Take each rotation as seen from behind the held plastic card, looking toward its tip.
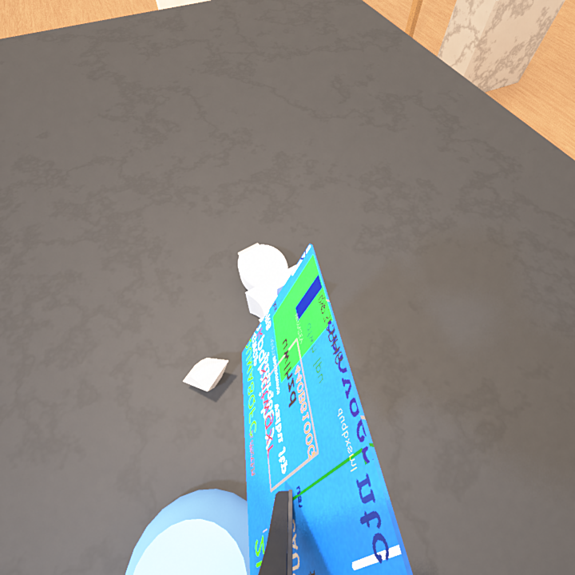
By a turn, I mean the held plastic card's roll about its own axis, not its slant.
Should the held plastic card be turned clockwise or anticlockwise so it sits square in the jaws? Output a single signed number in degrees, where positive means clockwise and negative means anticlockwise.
-28
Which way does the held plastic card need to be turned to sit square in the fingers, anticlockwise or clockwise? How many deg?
Anticlockwise, 28°
